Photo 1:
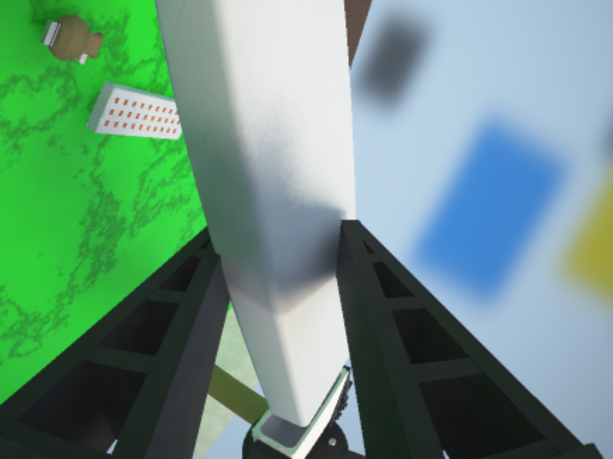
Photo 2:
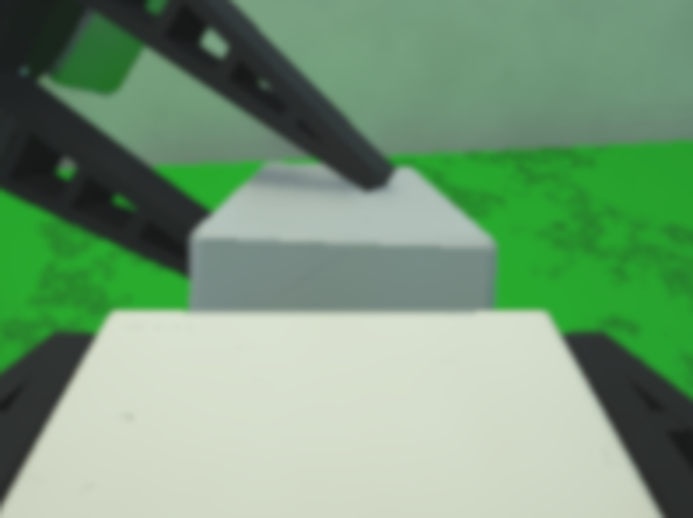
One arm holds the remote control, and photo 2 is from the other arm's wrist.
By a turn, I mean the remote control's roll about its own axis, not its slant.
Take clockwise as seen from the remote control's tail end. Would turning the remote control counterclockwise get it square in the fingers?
Yes
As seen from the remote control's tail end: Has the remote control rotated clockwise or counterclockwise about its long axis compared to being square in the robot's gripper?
Clockwise
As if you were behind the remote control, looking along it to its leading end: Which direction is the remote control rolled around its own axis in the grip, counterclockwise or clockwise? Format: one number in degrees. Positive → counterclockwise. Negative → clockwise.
-29
